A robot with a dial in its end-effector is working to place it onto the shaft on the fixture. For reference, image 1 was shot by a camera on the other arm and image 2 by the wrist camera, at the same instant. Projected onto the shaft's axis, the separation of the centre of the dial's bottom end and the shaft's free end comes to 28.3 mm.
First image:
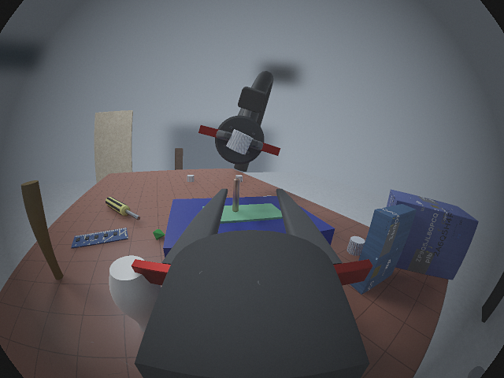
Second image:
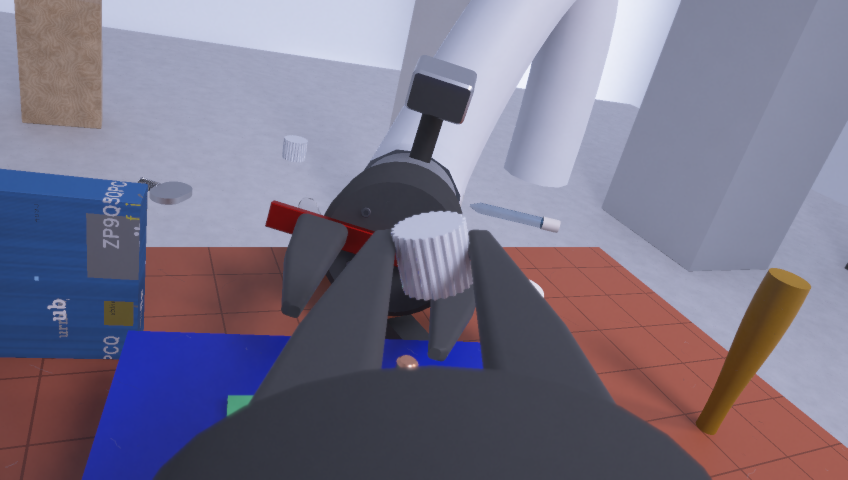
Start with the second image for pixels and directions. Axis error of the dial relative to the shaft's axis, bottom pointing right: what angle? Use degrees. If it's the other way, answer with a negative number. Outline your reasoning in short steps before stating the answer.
Bottom at (438, 282)
10 mm back along its center line: (432, 250)
If it were straight, that would be at (447, 251)
The difference has a component of 14.3 px left
At about 3.68 px/mm, that's 14.3 / 3.68 = 3.9 mm
Its rear end leans asin(3.9 / 10) = 23° that way, so its bottom points right
Answer: 23

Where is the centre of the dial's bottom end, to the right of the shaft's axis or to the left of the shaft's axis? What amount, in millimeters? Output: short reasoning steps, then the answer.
Bottom at (438, 282), shaft at (408, 360)
Gap along the axis ≈ 28.3 mm
Pushed straight on, it lands at (416, 362)
Its miss has a component of 9.0 px right
Scale that way ≈ 3.35 px/mm
Offset = 9.0 / 3.35 = 2.7 mm
Answer: Right, 2.7 mm

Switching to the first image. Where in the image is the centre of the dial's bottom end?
(235, 150)

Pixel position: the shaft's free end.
(236, 178)

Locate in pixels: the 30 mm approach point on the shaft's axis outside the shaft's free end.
(238, 148)

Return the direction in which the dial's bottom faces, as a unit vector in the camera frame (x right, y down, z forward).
[-0.45, 0.85, 0.26]

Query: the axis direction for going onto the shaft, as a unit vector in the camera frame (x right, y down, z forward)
[-0.07, 0.97, 0.25]

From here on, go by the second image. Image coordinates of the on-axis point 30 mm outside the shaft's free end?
(430, 274)

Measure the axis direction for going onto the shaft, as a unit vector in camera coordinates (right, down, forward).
[-0.23, 0.88, 0.42]

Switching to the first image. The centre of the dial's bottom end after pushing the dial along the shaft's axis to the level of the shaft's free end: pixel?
(234, 178)

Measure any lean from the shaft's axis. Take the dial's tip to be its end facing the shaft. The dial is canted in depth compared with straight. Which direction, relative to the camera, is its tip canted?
Away from the camera

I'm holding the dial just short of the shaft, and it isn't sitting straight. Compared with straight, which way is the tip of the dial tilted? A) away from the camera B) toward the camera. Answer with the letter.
A
